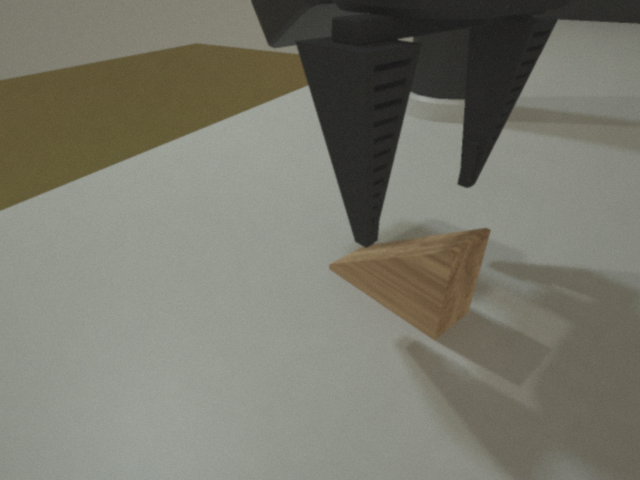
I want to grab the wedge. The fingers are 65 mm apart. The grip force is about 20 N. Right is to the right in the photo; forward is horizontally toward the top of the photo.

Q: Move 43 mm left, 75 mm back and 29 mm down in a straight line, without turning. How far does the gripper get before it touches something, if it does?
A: About 36 mm
